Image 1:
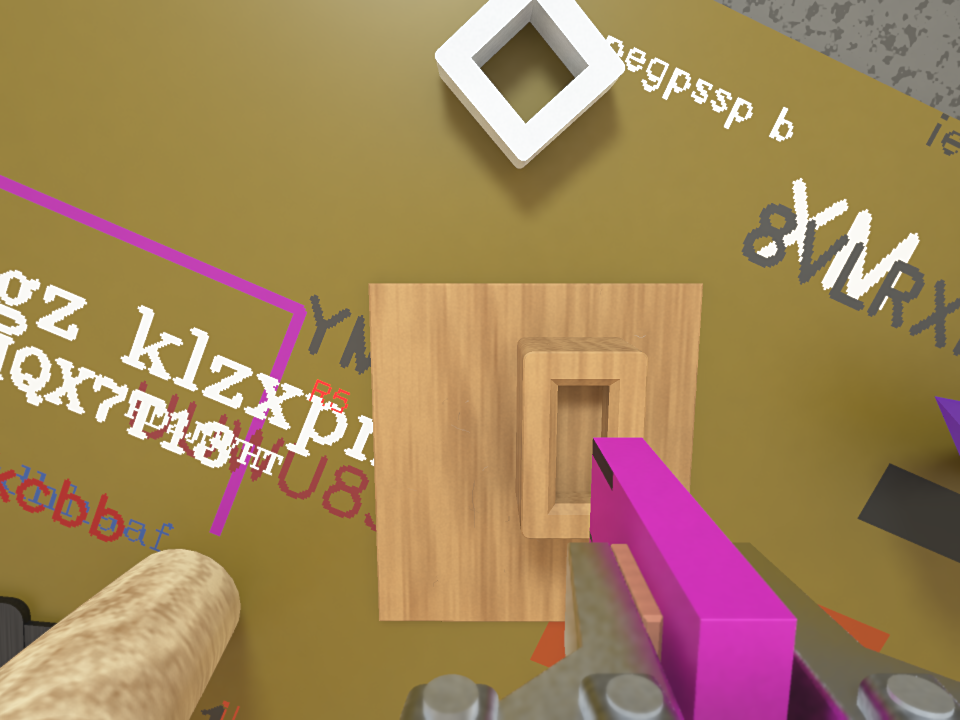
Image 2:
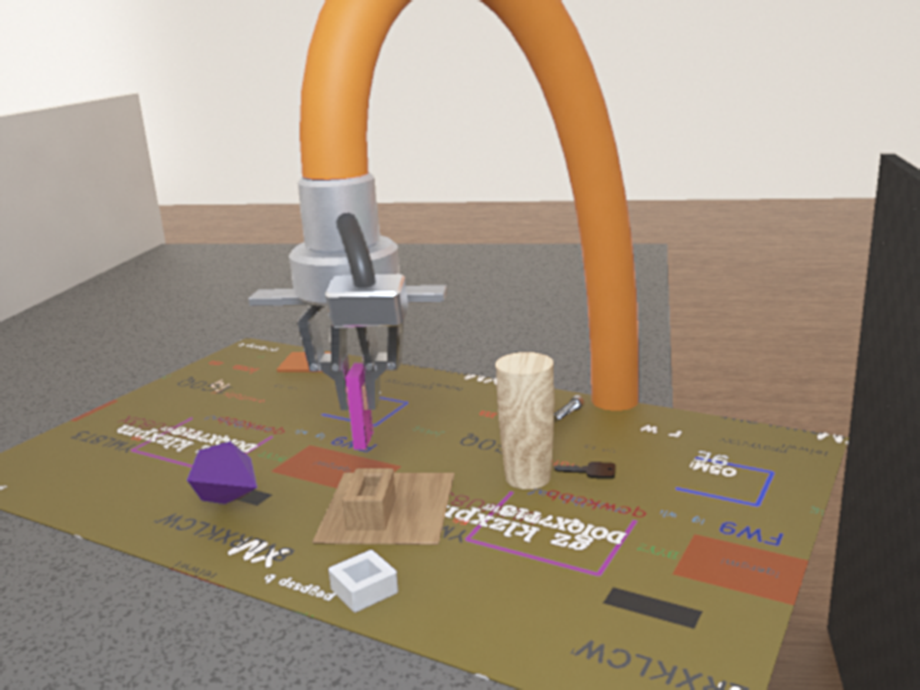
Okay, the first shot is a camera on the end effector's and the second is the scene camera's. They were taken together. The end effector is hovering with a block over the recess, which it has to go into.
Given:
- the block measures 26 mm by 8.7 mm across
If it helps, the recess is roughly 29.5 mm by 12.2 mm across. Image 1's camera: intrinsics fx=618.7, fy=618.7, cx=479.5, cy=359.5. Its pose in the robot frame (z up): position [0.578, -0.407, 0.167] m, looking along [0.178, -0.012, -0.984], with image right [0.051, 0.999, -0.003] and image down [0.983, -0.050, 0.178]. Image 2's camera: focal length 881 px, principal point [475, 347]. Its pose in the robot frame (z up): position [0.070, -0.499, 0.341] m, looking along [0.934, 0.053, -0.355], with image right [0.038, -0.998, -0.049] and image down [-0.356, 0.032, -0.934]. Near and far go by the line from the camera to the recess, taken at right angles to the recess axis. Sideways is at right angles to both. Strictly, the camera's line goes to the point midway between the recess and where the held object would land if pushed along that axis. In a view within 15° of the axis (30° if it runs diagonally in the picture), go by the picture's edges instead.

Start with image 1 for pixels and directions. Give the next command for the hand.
It's lined up and straight, so slide it straight in.

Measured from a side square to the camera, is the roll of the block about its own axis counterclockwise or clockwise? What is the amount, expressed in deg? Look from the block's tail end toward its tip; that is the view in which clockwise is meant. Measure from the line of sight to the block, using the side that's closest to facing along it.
28 degrees clockwise

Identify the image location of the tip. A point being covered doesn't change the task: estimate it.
[614, 506]

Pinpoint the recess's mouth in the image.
[583, 448]

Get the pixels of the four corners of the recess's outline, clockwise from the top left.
[558, 387], [611, 387], [606, 507], [556, 507]

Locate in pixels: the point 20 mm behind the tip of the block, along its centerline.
[643, 561]

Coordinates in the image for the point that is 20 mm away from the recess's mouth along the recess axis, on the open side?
[598, 479]

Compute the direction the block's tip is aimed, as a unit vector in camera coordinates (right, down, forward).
[0.00, -0.18, 0.98]

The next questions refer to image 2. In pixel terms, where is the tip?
[363, 440]

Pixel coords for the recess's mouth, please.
[368, 484]

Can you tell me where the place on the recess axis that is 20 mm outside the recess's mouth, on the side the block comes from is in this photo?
[366, 459]

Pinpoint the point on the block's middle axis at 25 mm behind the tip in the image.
[360, 408]

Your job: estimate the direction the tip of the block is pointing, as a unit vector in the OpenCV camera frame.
[0.05, 0.93, 0.35]

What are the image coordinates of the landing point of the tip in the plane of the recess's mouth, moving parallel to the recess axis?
[368, 484]

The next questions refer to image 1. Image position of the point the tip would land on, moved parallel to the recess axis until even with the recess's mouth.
[583, 445]

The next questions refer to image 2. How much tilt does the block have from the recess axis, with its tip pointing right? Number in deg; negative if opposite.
0
